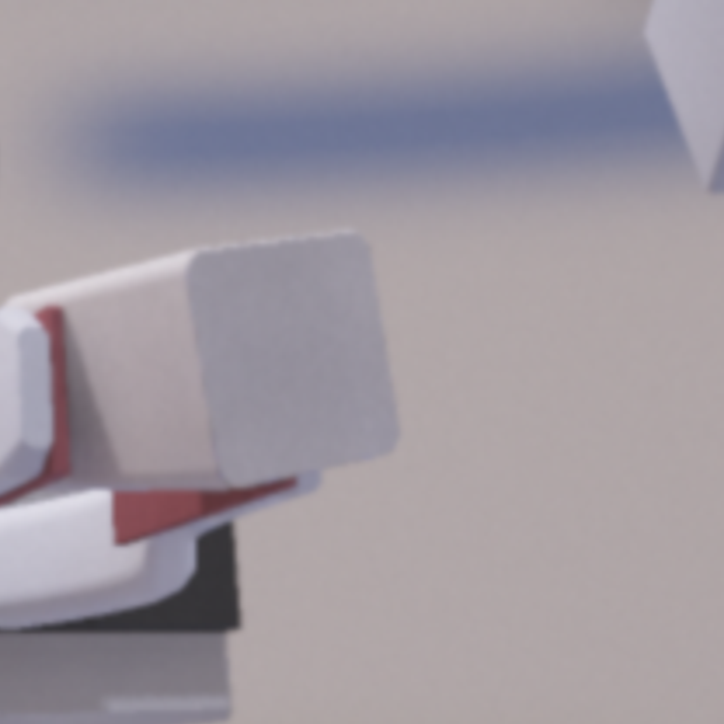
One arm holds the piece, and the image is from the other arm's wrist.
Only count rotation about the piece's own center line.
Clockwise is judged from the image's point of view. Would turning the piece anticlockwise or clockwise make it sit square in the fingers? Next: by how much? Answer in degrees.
13 deg clockwise
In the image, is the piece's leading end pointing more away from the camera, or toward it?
toward
